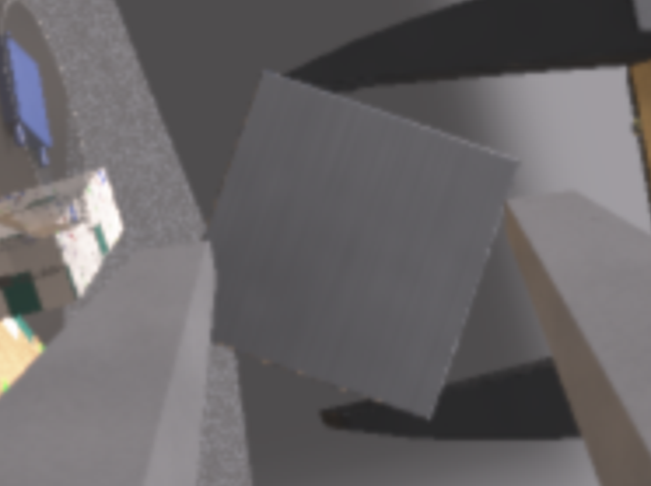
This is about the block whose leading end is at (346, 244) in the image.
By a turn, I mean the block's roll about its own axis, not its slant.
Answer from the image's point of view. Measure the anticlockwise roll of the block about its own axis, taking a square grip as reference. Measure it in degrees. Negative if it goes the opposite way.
-29
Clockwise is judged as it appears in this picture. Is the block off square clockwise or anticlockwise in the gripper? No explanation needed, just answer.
clockwise
